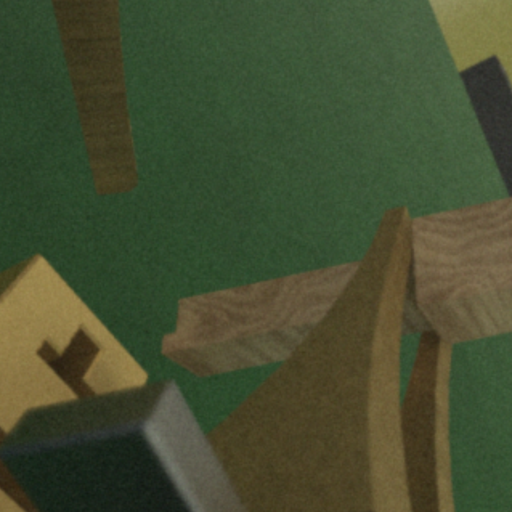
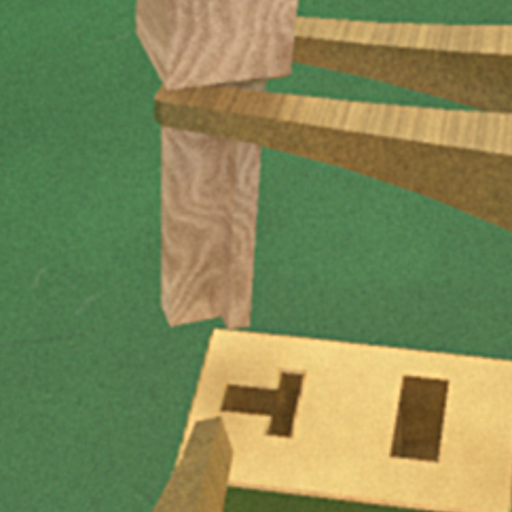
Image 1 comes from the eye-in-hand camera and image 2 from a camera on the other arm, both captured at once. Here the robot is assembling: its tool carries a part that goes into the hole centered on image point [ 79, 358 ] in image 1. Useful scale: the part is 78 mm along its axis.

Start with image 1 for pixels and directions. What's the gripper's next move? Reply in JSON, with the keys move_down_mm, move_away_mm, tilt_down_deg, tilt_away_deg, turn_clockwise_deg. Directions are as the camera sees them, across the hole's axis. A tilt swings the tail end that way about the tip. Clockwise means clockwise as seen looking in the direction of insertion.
{"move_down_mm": -5.1, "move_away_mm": -15.3, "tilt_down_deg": -13, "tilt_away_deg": 1, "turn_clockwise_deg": 31}
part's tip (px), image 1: [182, 335]
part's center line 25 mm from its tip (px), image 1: [292, 312]
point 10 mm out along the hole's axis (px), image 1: [122, 336]
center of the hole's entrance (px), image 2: [259, 399]
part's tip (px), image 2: [201, 310]
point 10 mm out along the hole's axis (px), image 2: [254, 369]
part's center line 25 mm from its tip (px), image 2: [204, 203]
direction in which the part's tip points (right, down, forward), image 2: [-0.14, 0.69, 0.71]
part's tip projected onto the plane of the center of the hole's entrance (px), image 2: [210, 349]
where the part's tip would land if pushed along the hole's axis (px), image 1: [133, 359]
